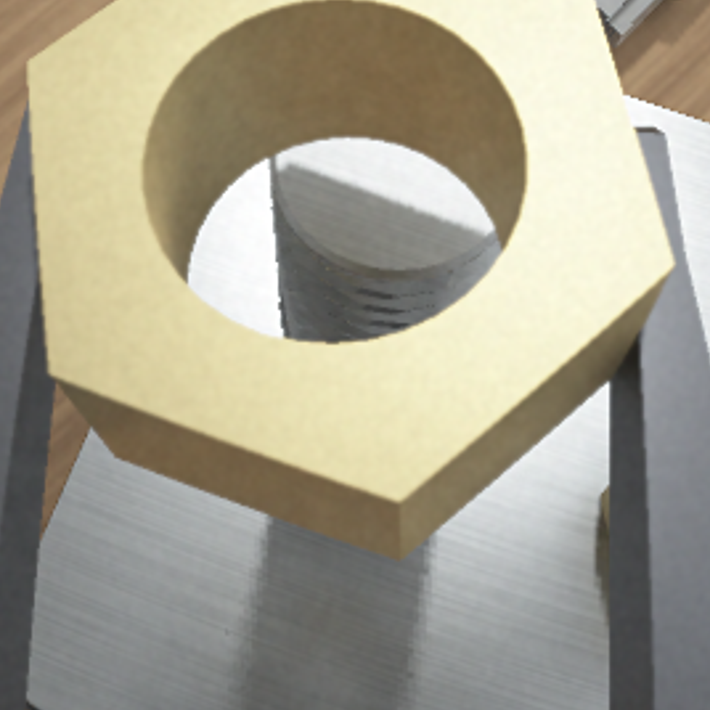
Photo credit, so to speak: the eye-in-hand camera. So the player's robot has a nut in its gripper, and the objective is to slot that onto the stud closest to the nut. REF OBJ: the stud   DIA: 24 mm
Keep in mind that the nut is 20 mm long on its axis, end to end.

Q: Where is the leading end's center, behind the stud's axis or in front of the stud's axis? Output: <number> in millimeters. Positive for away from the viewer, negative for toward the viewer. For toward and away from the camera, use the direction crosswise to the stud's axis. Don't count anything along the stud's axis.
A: -16.6
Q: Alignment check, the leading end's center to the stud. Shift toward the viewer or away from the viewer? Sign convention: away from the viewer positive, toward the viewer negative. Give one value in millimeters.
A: 16.6
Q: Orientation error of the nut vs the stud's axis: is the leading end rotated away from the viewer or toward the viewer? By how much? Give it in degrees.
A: 0 deg
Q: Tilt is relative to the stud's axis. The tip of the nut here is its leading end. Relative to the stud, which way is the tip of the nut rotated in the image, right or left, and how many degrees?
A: Right, 3 degrees
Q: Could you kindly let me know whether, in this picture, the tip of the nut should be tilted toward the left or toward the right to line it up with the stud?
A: The tip should be tilted toward the left.
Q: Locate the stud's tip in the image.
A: (397, 157)
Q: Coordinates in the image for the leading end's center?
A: (346, 279)
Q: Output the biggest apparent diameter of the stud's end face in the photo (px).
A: 241 px
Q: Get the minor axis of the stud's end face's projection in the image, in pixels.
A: 214 px
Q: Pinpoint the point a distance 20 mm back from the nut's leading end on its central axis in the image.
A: (334, 162)
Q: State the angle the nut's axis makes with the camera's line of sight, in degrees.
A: 22 deg
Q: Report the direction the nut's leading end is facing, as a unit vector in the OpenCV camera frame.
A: [0.01, 0.48, 0.88]
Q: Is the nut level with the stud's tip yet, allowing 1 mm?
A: no
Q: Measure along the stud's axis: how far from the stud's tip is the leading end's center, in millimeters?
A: 11.4 mm
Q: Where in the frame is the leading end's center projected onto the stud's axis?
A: (403, 94)
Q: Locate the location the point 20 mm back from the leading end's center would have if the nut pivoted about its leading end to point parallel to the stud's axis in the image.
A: (350, 163)
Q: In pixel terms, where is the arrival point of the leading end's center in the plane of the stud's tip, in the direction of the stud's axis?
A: (344, 329)
